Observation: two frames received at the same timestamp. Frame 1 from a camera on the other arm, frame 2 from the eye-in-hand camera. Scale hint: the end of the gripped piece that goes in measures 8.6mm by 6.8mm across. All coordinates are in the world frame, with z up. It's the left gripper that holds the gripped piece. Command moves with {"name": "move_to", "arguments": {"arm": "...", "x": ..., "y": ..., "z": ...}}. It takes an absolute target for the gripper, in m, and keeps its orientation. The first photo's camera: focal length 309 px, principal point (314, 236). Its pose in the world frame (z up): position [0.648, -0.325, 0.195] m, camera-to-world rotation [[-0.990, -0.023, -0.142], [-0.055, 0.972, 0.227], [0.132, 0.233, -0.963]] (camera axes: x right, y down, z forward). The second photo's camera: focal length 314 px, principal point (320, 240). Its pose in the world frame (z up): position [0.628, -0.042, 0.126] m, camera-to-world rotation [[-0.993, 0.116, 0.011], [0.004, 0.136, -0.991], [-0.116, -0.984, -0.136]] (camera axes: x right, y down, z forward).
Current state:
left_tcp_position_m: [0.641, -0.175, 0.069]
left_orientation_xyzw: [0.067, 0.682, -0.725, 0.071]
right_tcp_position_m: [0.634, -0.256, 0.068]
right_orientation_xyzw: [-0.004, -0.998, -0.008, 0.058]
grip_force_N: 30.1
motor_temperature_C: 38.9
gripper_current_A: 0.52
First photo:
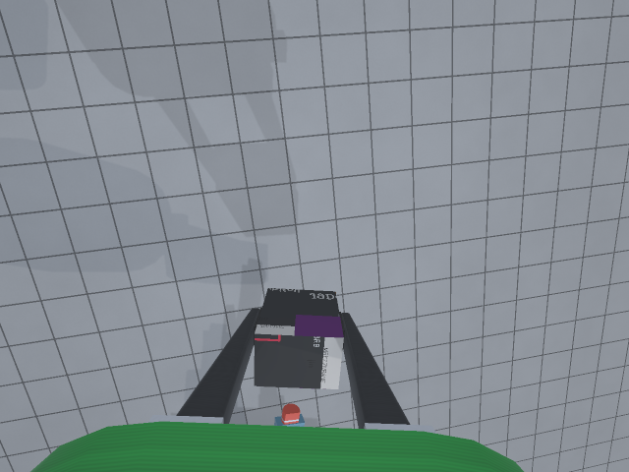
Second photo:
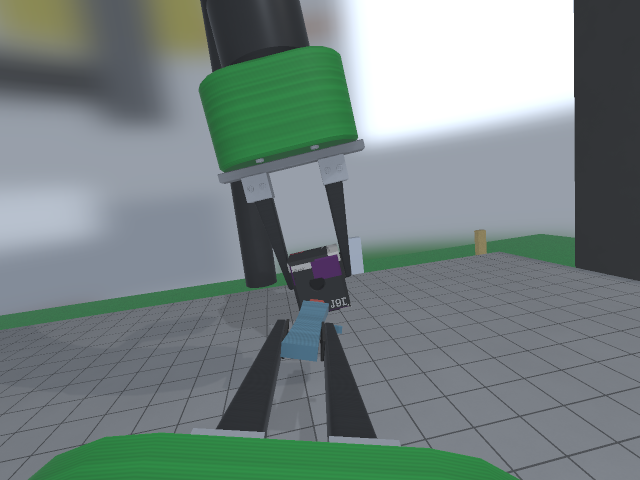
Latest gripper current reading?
0.52 A
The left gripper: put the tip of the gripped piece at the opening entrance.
{"name": "move_to", "arguments": {"arm": "left", "x": 0.641, "y": -0.203, "z": 0.073}}
